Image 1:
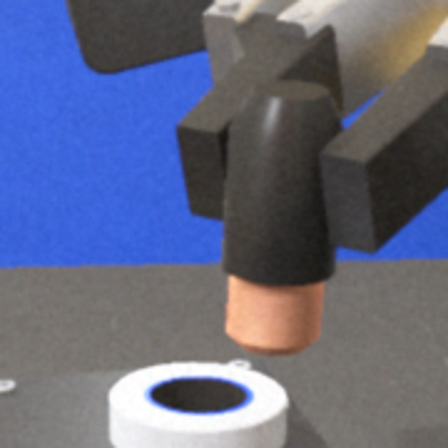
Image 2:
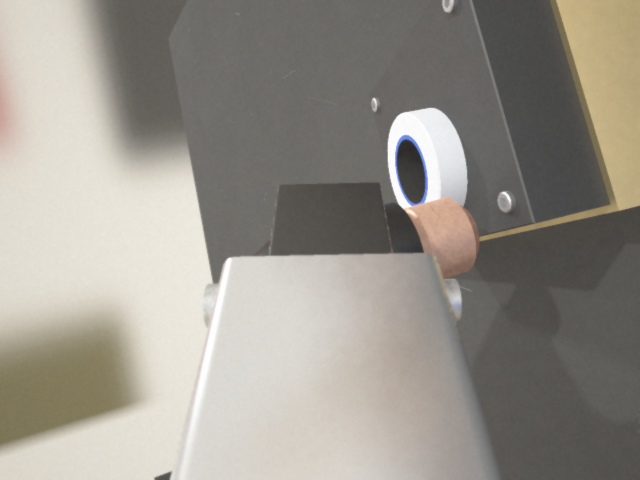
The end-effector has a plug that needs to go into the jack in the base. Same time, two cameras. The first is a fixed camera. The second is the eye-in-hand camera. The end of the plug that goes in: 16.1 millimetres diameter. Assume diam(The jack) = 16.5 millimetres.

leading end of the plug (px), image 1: [272, 345]
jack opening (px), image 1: [198, 395]
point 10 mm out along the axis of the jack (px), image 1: [200, 338]
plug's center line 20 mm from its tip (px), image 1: [280, 234]
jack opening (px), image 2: [410, 172]
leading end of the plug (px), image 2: [463, 232]
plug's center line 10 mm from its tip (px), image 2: [420, 244]
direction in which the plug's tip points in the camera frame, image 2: [0.95, -0.26, 0.20]
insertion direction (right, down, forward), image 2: [0.96, -0.22, 0.19]
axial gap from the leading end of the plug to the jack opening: 0.3 mm
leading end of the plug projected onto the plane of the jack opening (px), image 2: [465, 231]
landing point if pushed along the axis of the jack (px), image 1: [271, 346]
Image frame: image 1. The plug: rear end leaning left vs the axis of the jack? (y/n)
no
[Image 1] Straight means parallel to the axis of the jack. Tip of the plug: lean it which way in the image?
Right
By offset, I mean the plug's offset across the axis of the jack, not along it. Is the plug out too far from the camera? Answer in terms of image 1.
Yes
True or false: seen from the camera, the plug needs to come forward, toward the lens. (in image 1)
True
